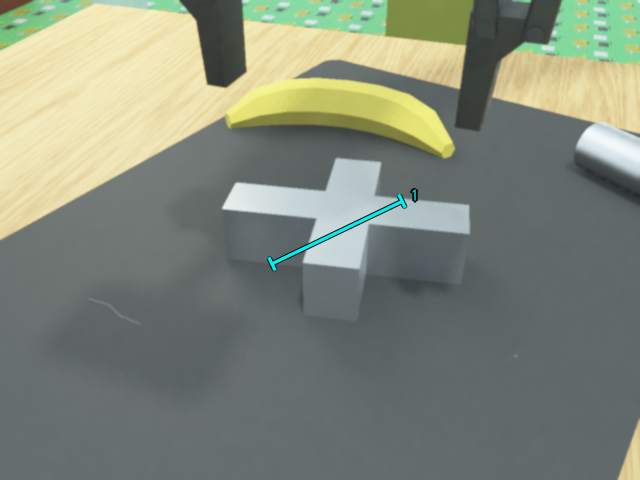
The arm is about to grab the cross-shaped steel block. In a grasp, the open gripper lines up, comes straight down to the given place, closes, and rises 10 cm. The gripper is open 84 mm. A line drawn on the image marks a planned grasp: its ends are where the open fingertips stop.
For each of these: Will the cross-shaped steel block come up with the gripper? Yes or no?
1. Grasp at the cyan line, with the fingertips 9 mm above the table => Yes
